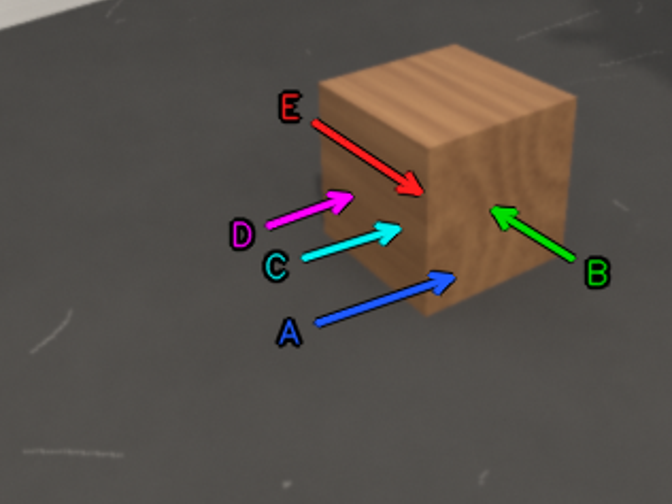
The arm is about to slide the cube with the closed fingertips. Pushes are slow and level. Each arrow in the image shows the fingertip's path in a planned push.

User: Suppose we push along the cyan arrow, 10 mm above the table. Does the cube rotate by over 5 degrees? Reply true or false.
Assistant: false
